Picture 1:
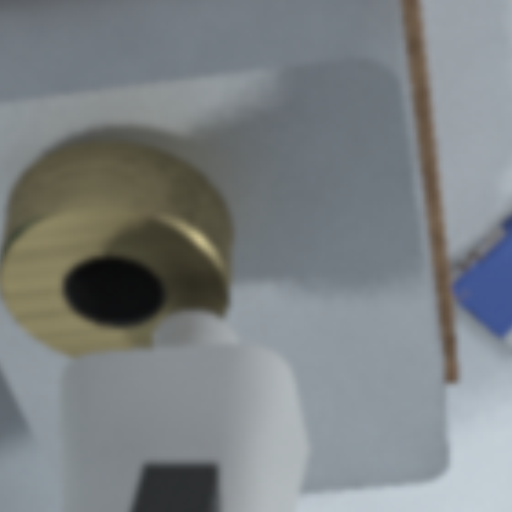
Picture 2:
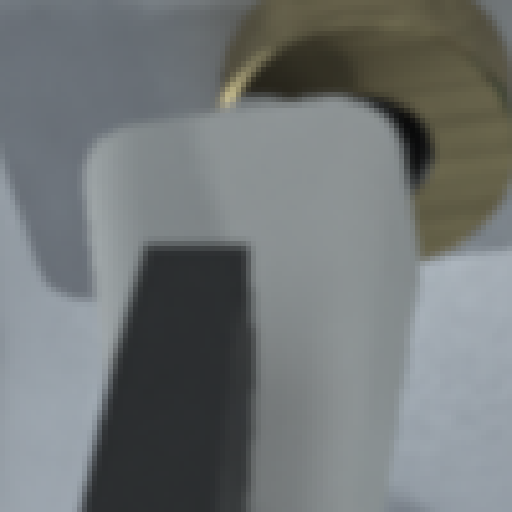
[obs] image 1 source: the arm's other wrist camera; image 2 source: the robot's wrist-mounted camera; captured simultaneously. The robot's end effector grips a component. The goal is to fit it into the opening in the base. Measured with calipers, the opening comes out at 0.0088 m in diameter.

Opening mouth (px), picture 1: (114, 292)
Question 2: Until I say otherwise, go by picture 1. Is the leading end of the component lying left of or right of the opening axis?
Right
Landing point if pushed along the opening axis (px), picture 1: (197, 315)
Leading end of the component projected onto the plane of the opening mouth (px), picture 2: (259, 117)
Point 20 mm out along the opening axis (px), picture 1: (96, 467)
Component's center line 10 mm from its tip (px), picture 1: (187, 422)
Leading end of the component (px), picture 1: (196, 338)
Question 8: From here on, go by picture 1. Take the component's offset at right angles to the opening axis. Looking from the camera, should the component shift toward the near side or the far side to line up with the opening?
Near side
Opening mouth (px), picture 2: (366, 153)
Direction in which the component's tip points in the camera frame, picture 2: [-0.03, -0.67, 0.74]
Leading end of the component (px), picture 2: (257, 141)
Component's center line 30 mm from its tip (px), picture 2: (251, 444)
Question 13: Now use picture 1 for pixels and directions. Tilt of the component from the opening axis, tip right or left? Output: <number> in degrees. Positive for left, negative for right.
-2
